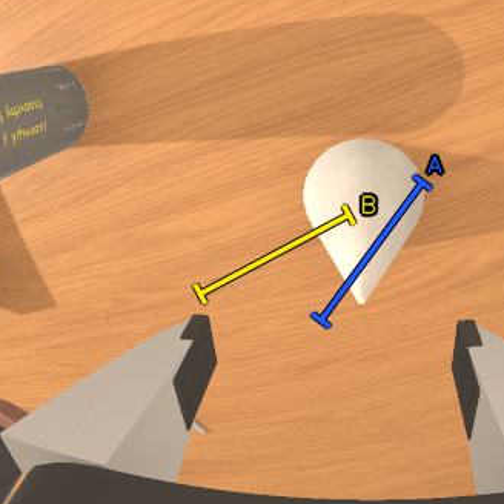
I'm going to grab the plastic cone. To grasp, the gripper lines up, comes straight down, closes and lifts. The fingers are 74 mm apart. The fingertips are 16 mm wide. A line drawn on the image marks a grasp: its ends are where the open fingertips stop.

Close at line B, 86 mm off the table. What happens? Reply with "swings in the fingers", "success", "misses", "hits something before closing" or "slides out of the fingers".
misses
